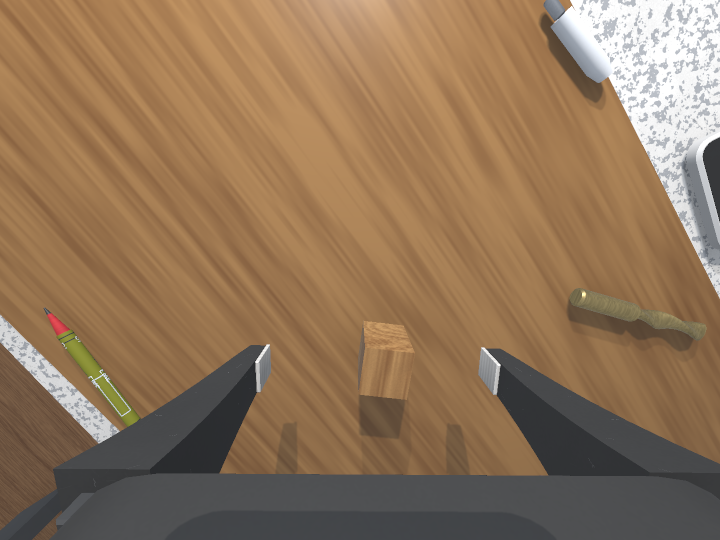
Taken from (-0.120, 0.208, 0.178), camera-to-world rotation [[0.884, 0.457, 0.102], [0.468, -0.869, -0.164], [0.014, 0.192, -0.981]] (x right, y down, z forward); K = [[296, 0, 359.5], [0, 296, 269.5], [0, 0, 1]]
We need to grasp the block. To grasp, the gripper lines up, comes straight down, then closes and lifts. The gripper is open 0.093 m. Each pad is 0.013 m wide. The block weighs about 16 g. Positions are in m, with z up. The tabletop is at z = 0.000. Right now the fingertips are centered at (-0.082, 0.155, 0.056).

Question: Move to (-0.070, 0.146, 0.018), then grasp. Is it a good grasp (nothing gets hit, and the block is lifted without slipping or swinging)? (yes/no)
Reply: yes

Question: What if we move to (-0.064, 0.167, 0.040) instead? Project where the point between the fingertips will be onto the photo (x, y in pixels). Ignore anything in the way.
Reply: (417, 339)

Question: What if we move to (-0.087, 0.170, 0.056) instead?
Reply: (381, 326)

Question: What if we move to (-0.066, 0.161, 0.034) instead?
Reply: (405, 343)
